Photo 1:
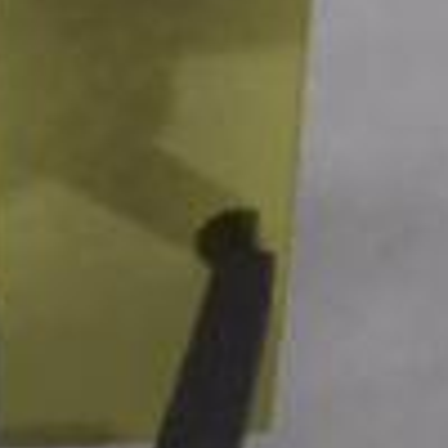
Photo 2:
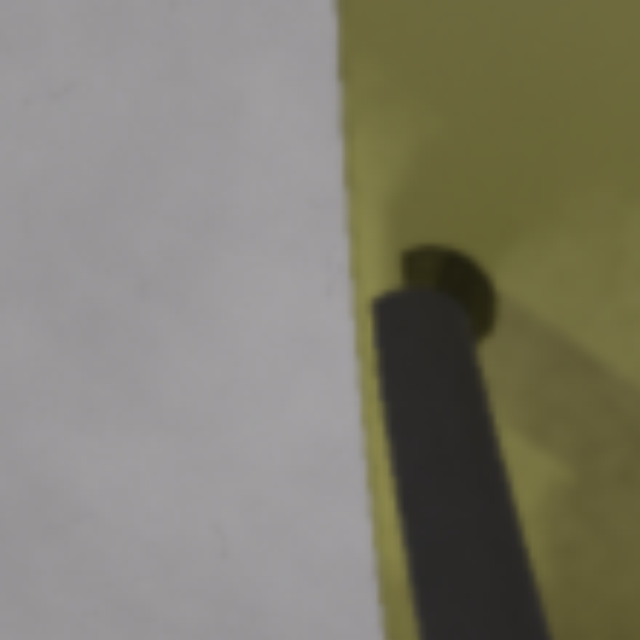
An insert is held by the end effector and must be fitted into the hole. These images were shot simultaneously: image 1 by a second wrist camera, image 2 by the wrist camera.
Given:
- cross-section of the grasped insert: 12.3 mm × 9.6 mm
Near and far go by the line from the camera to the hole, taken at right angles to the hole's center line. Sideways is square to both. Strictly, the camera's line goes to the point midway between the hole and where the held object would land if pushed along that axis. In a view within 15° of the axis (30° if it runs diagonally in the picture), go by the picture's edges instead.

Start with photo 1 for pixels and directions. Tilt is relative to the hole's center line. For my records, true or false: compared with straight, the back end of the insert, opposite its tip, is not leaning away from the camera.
True
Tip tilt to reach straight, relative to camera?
13° toward the camera.
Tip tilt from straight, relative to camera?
13° away from the camera.
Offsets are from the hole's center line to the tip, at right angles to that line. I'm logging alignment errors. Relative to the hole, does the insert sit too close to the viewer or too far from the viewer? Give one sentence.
It sits too far from the viewer.
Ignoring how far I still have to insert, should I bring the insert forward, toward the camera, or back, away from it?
I should bring it forward.
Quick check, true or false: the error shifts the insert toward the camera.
False
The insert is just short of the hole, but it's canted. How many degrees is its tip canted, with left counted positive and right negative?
-15°
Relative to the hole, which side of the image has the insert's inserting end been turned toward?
Right
